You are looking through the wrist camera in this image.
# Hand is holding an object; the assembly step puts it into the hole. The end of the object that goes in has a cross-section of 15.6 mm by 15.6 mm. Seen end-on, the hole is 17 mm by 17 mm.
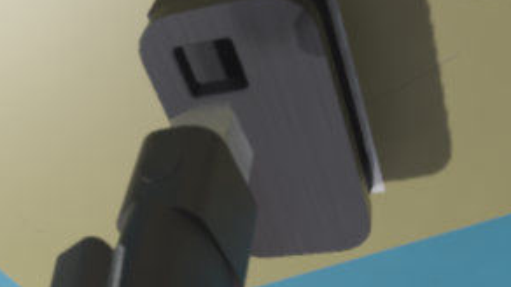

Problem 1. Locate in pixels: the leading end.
(218, 115)
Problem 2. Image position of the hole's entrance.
(210, 69)
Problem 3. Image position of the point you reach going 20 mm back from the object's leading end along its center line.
(202, 176)
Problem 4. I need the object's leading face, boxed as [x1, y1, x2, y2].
[196, 100, 239, 129]
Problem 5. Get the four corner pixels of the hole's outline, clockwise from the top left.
(171, 49), (230, 37), (250, 89), (192, 99)
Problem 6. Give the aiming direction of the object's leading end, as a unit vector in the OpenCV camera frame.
[0.13, -0.82, 0.55]
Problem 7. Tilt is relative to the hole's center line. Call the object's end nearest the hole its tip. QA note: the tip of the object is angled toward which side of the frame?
Left
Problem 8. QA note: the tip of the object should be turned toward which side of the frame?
Right
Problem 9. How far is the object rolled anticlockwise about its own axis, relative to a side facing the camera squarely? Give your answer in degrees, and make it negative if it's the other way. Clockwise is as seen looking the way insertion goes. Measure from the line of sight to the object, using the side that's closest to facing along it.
31
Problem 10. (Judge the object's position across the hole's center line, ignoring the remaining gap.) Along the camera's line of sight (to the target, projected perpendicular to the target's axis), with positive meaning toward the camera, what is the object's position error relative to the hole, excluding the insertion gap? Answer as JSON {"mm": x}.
{"mm": 3.8}
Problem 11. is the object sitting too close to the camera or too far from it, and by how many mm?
too close to the camera, 3.8 mm
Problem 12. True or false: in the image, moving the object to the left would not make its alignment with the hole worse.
True
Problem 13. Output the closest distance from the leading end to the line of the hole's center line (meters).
0.0067 m
